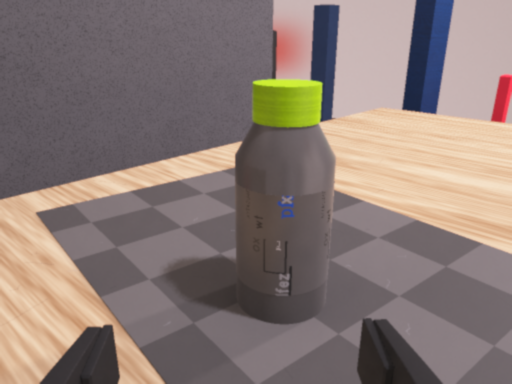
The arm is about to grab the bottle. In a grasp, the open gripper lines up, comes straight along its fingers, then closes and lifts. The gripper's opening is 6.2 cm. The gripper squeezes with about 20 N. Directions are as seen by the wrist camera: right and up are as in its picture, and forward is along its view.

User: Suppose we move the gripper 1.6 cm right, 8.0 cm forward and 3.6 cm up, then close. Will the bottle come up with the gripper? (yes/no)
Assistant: yes

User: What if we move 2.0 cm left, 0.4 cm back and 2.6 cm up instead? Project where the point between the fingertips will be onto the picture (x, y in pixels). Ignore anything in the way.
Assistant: (157, 248)
